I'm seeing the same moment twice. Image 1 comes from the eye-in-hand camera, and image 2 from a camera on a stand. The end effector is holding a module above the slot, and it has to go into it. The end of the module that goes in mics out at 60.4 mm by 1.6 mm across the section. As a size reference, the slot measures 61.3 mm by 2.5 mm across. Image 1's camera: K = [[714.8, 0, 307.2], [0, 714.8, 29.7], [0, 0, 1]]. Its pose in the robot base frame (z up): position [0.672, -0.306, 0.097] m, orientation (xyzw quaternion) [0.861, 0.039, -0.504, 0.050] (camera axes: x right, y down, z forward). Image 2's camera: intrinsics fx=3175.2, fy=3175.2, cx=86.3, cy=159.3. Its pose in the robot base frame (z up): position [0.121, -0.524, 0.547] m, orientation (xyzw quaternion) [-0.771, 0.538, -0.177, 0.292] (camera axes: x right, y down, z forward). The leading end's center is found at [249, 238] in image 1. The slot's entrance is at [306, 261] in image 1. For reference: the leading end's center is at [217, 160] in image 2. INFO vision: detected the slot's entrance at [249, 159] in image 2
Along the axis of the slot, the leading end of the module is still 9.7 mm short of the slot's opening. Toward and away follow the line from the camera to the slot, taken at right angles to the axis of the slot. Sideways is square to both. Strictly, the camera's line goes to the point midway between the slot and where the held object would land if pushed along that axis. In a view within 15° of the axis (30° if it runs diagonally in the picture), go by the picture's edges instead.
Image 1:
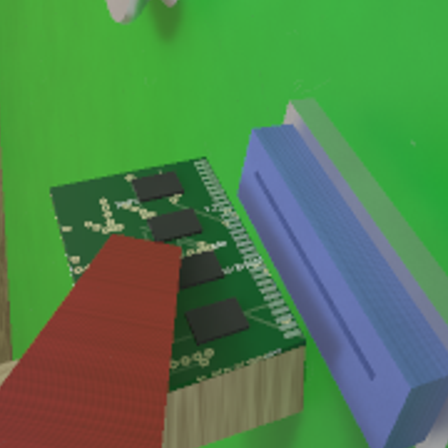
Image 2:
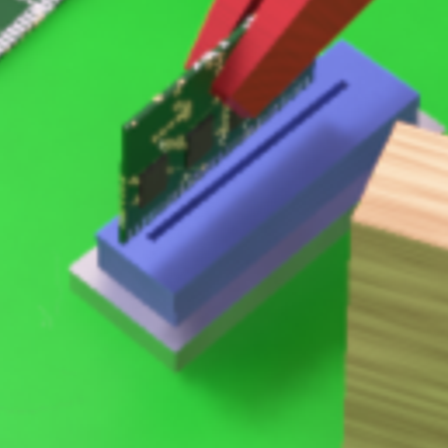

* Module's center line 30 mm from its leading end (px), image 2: [224, 72]
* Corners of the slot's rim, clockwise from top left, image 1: [256, 169], [375, 374], [371, 381], [254, 176]

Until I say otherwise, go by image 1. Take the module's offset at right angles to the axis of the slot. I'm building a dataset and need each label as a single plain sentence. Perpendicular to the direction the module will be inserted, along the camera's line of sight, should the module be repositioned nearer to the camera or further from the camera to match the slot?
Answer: It should be repositioned nearer to the camera.
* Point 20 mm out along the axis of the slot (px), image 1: [225, 280]
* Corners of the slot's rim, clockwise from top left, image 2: [145, 235], [341, 79], [349, 85], [153, 242]
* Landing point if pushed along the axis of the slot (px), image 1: [286, 230]

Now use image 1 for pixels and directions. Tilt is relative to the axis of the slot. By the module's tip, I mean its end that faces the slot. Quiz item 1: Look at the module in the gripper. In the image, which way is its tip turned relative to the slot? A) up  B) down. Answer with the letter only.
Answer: A

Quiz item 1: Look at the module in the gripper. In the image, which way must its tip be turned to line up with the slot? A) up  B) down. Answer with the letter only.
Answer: B
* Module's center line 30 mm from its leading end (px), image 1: [121, 271]

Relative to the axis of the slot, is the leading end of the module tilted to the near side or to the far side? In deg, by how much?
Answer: Near side, 3°

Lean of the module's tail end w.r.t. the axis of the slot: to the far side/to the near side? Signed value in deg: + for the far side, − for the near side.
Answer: 3
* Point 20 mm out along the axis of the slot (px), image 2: [249, 98]
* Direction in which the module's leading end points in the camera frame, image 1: [0.88, -0.11, 0.45]

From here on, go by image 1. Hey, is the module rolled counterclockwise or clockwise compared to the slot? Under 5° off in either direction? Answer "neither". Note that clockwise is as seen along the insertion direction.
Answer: neither

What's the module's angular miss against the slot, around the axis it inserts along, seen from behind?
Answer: 3 degrees counterclockwise
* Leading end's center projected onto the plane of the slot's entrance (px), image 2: [218, 189]

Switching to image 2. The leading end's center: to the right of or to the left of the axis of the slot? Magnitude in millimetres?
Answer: Left, 7 mm

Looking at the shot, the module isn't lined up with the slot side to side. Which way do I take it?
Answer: Right

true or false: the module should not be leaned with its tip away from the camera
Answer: true

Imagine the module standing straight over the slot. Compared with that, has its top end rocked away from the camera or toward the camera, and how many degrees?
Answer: Toward the camera, 3 degrees.
